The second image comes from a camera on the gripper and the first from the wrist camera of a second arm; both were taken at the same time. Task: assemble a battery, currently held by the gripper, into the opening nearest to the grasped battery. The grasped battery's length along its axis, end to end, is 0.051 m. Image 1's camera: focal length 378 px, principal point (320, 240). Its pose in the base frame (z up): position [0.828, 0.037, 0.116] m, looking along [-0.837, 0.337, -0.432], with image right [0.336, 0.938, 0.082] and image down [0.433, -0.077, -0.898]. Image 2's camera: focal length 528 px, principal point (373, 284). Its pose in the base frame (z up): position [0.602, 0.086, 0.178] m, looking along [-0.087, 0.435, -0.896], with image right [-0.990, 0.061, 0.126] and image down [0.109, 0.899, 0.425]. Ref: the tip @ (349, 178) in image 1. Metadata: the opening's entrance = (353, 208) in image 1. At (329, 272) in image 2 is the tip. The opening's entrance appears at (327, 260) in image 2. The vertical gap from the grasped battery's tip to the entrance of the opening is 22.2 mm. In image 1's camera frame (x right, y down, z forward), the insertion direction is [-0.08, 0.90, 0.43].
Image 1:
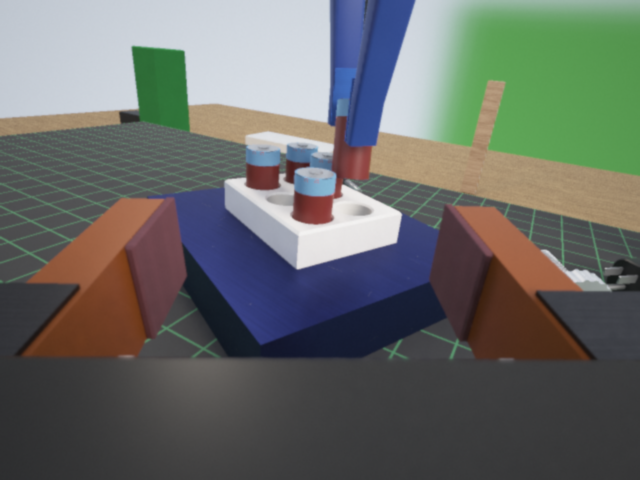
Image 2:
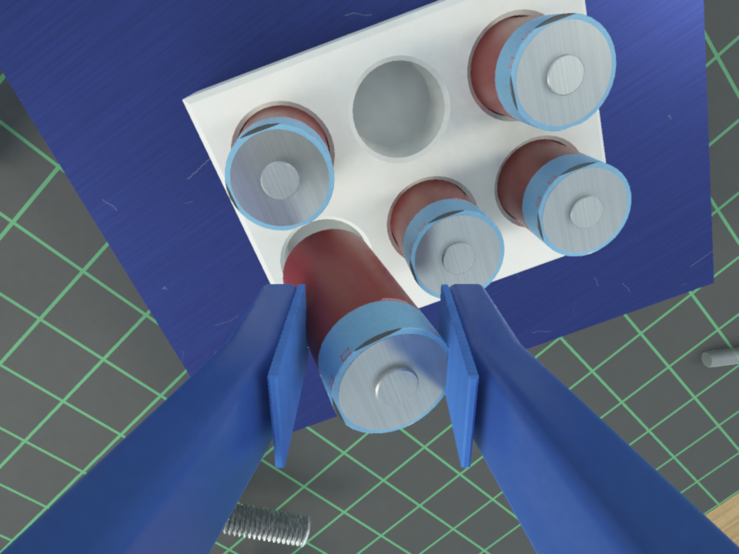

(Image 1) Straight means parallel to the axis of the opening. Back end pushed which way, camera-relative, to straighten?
Toward the camera.
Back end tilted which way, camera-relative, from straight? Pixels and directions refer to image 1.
Away from the camera.
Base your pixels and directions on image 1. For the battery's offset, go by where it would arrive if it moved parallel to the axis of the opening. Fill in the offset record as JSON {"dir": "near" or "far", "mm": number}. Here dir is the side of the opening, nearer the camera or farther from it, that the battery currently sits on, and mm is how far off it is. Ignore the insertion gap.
{"dir": "near", "mm": 2.6}
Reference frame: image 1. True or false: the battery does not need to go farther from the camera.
False
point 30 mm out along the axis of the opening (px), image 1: (358, 166)
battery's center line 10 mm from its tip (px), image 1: (351, 163)
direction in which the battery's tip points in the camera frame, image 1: [-0.09, 0.97, 0.22]
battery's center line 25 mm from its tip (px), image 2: (356, 318)
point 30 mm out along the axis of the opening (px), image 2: (332, 303)
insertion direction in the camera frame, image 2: [-0.13, -0.43, 0.90]
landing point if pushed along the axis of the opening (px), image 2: (325, 243)
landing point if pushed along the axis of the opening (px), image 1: (346, 208)
